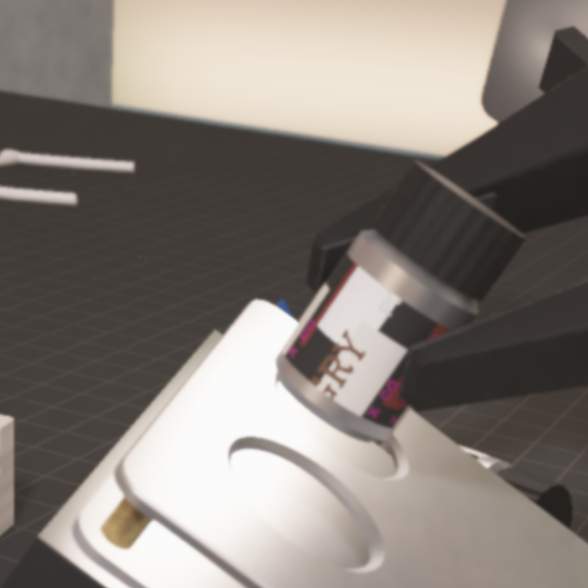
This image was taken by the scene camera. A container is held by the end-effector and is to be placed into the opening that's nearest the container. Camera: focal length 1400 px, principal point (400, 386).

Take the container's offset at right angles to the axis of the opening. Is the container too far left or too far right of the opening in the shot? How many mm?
Left, 3.6 mm
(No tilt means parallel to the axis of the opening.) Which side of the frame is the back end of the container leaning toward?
Left
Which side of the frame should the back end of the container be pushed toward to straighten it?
Right
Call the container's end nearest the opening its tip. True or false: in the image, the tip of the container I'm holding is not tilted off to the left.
True
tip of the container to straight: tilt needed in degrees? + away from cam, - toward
+7.6°
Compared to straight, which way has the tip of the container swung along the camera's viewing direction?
Toward the camera
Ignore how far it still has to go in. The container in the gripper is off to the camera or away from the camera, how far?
To the camera, 6.7 mm.
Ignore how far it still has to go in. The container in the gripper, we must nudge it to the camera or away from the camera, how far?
Away from the camera, 6.7 mm.
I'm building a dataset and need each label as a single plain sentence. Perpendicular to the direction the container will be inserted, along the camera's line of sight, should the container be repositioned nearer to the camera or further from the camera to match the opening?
It should be repositioned further from the camera.
